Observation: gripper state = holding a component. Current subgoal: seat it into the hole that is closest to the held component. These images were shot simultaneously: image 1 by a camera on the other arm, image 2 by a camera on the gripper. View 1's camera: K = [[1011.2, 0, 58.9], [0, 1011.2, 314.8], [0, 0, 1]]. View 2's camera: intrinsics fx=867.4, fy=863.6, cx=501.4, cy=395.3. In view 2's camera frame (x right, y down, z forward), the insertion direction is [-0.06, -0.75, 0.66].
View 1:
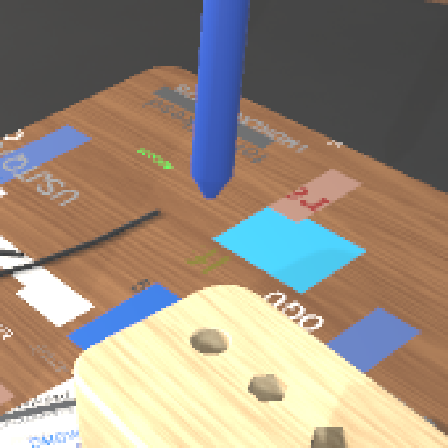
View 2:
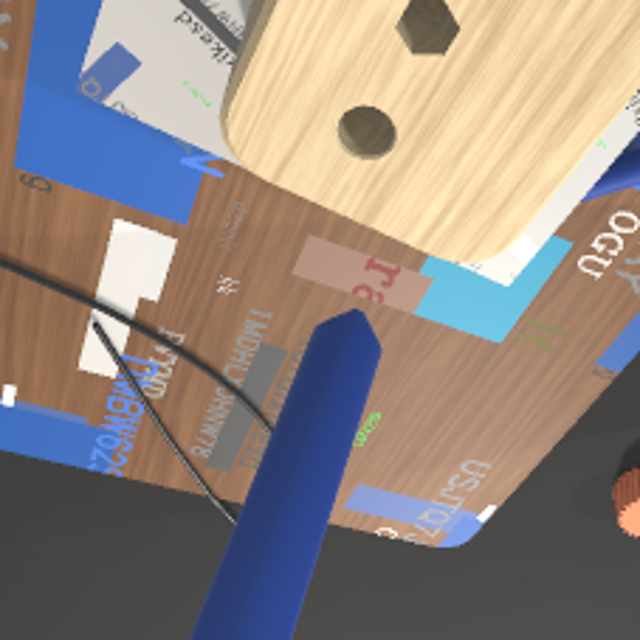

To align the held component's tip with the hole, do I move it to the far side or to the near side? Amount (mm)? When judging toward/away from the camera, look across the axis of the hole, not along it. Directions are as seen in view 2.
0.6 mm to the near side
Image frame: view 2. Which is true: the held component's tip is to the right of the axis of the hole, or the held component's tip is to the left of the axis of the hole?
right
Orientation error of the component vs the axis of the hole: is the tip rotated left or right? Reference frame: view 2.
right
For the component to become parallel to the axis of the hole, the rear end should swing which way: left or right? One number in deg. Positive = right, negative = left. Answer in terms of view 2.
10.7
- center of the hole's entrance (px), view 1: [210, 340]
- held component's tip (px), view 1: [209, 196]
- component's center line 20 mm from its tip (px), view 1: [217, 110]
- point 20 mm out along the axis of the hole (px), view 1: [212, 278]
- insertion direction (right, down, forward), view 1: [0.08, 0.75, 0.66]
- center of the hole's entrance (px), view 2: [366, 133]
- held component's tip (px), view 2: [356, 316]
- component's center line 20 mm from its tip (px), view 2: [315, 430]
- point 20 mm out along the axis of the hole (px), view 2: [360, 205]
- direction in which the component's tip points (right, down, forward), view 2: [0.13, -0.74, 0.66]
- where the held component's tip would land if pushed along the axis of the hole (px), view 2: [370, 136]
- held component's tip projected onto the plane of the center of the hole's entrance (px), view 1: [207, 341]
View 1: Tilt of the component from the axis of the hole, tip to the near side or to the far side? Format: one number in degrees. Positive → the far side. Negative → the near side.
-10.3
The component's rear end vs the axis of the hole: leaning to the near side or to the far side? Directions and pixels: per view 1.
far side
